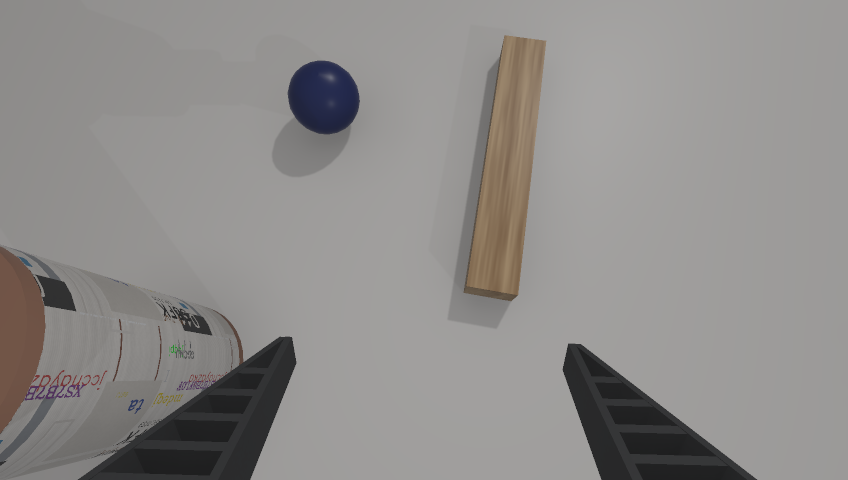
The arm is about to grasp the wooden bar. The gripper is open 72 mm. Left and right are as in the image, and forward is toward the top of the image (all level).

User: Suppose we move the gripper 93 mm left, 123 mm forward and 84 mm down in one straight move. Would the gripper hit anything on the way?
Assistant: Yes

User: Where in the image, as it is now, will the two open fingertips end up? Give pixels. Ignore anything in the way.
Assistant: (198, 132) and (326, 134)

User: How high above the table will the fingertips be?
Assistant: 27 mm
